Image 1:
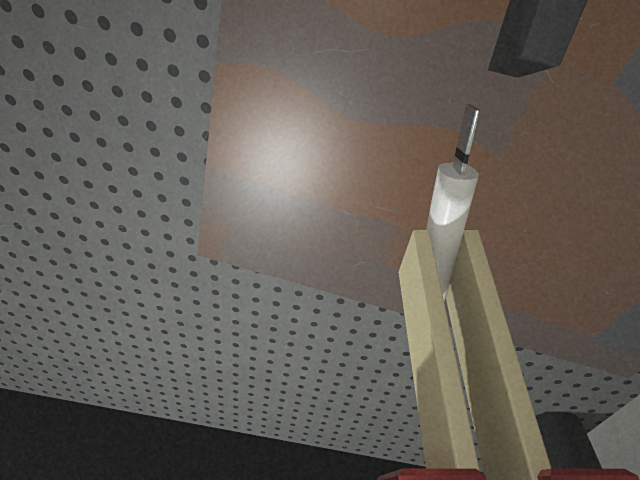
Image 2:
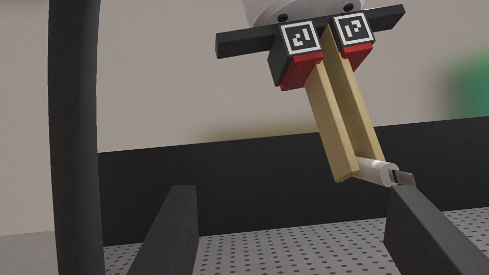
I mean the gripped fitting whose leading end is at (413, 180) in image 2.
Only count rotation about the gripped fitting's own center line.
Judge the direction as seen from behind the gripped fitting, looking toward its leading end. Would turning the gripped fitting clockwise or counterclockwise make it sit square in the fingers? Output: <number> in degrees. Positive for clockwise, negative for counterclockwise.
-6
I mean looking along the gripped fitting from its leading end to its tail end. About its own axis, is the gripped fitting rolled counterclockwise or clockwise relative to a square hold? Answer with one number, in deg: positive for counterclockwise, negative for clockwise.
+6
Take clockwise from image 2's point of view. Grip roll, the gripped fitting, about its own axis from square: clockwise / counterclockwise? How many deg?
Counterclockwise, 6°
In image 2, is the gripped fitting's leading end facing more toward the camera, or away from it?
Toward
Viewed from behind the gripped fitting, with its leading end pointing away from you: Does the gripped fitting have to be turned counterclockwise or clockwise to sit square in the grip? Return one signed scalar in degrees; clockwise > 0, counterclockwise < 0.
-6
